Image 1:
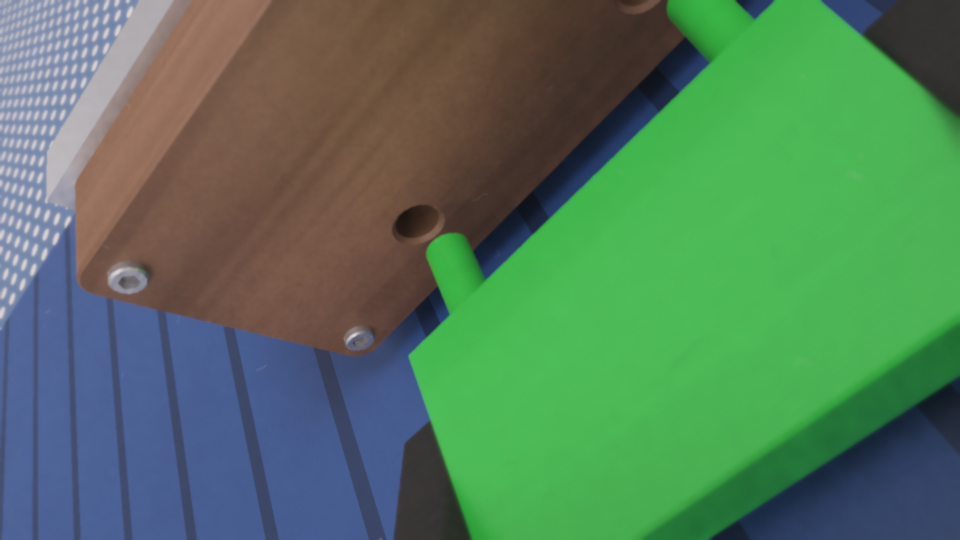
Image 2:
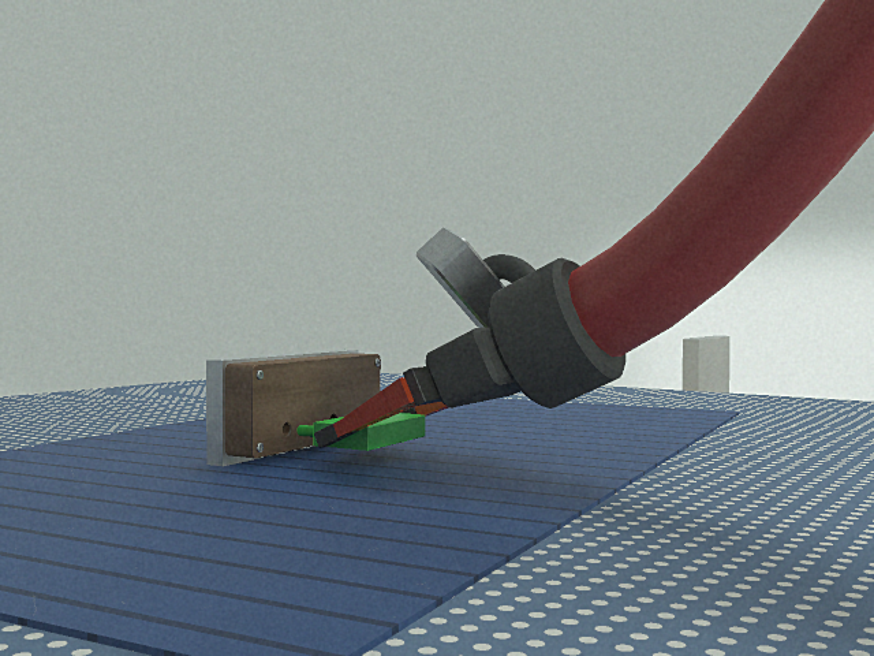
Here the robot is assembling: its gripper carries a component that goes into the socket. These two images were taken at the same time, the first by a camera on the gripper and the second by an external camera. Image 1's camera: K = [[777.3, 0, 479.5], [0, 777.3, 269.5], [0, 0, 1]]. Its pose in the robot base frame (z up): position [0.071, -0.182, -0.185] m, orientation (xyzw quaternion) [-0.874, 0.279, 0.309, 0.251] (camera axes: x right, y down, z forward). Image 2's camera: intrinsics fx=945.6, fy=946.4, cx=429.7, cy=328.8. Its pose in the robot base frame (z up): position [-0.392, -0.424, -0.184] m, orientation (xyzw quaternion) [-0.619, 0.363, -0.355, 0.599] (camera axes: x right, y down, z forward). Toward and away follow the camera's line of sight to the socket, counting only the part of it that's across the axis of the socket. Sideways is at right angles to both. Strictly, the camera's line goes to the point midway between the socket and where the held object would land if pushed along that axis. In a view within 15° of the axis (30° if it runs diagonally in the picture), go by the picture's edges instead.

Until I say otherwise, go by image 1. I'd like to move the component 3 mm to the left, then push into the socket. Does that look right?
Yes. It's already straight, so go ahead.
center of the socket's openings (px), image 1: (521, 114)
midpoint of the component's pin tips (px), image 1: (556, 132)
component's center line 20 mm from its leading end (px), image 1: (625, 241)
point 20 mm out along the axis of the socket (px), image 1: (582, 214)
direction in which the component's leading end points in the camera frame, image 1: [-0.33, -0.72, 0.61]
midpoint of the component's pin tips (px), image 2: (323, 425)
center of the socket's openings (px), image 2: (311, 424)
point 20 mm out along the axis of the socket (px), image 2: (340, 427)
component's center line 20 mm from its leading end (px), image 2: (352, 428)
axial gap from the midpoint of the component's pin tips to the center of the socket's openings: 7 mm
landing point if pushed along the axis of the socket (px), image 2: (313, 424)
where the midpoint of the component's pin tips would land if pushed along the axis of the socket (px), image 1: (536, 102)
